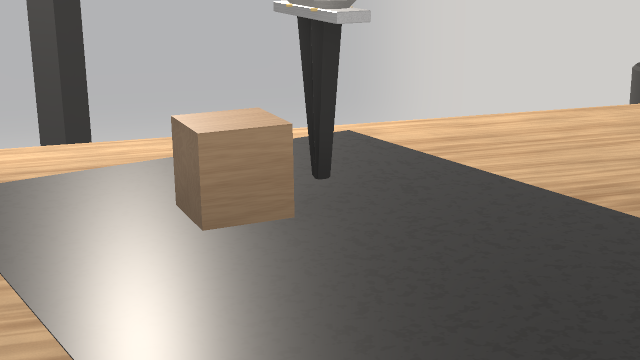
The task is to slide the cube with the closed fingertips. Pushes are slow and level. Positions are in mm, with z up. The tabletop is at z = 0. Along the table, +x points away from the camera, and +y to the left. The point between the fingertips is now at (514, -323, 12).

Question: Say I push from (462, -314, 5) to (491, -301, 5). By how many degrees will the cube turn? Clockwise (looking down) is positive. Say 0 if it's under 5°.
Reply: -27
